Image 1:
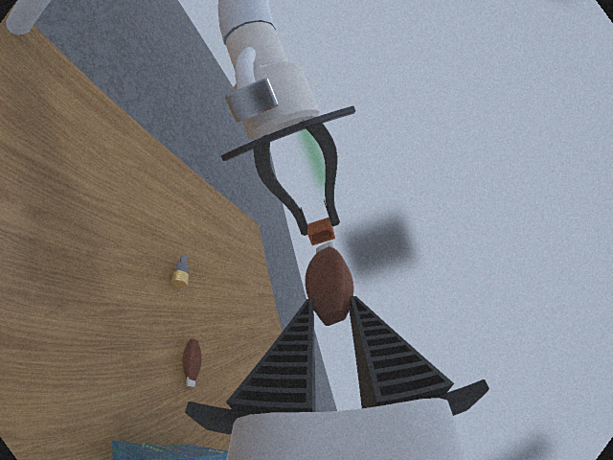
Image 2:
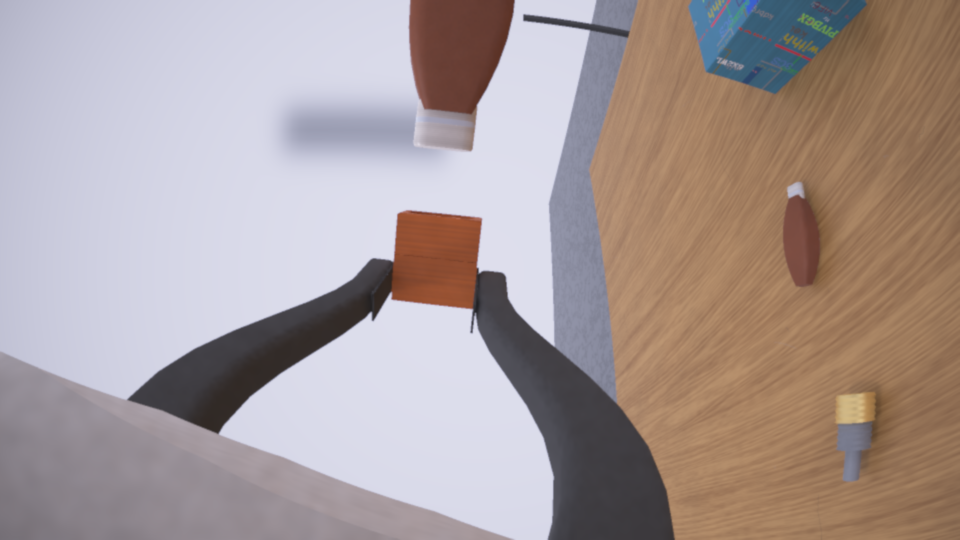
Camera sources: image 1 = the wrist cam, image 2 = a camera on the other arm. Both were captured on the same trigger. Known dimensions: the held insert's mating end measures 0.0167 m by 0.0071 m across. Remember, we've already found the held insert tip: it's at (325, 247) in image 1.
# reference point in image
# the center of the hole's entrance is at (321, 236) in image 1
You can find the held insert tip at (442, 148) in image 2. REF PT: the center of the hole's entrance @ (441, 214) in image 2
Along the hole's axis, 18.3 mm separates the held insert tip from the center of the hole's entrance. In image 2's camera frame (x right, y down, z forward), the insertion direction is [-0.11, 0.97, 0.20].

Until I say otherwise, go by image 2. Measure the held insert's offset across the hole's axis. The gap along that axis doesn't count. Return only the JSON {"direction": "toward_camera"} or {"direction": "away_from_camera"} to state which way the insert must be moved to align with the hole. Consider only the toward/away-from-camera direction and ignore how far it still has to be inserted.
{"direction": "toward_camera"}

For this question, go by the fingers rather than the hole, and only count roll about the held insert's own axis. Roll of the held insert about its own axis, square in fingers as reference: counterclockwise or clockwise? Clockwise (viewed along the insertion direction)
Counterclockwise

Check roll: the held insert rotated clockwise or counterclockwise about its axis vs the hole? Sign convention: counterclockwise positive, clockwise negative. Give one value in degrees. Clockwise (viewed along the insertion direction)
10

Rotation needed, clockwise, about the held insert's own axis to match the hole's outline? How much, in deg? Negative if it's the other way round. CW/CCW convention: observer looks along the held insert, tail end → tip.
10

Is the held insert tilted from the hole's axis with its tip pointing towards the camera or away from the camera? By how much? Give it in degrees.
1 degree towards

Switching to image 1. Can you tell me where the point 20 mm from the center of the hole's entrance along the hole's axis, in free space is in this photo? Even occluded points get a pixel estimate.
(322, 247)

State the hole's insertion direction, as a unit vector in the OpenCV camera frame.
[0.02, -0.41, 0.91]

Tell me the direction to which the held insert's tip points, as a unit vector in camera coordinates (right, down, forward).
[0.01, -0.42, 0.91]

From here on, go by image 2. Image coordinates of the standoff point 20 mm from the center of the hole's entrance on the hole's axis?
(449, 142)

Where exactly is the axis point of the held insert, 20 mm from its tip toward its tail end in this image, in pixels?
(451, 80)

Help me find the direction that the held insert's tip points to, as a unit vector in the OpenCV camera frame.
[-0.11, 0.98, 0.19]

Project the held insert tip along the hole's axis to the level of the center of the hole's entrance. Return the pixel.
(436, 213)

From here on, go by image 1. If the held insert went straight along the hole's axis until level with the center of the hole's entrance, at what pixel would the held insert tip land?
(324, 237)
